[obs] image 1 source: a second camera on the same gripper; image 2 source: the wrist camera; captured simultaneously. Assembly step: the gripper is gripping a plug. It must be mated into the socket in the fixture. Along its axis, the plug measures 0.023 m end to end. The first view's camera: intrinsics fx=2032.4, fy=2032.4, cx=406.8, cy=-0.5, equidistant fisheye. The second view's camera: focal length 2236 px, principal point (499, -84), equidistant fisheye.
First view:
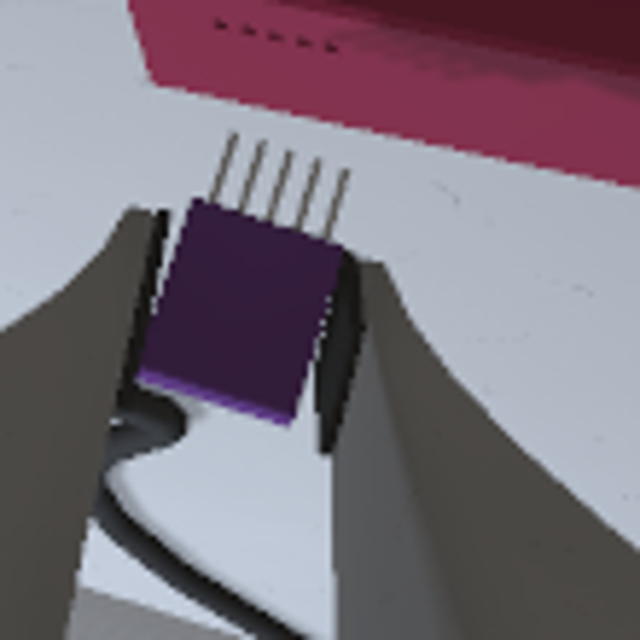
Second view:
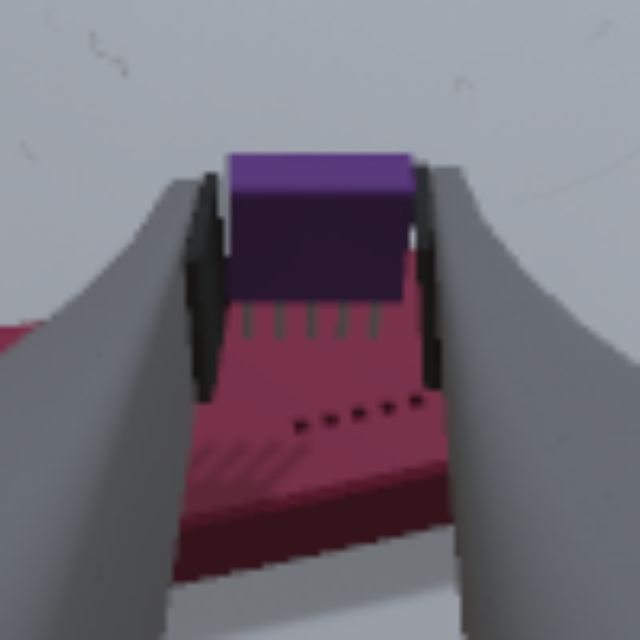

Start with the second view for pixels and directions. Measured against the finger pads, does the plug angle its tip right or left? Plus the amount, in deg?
Left, 5.7 degrees
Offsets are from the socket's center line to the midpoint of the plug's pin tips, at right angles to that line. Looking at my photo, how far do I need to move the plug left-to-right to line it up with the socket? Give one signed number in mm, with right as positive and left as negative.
+4.6 mm
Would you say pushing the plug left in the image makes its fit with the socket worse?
Yes
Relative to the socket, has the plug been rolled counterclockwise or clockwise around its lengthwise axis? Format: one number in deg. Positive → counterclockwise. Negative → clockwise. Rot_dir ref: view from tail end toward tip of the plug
-13.3
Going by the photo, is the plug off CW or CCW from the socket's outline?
It's off 13.3° CW.
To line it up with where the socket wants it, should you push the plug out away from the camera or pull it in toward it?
Pull in
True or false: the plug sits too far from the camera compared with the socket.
True
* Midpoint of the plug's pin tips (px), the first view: (290, 151)
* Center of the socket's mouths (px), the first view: (275, 37)
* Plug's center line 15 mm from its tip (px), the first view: (241, 307)
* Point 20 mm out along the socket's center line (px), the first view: (209, 240)
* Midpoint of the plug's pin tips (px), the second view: (310, 333)
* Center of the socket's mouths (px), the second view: (359, 413)
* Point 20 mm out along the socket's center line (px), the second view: (372, 290)
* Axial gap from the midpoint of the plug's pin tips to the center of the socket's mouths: 8.8 mm
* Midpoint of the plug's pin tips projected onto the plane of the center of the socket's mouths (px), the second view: (307, 385)
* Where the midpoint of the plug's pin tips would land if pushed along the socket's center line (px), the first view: (317, 65)
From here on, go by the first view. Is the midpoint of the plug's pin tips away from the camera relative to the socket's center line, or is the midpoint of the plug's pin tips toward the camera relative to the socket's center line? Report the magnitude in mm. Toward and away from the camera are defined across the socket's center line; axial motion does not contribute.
Away, 2.7 mm
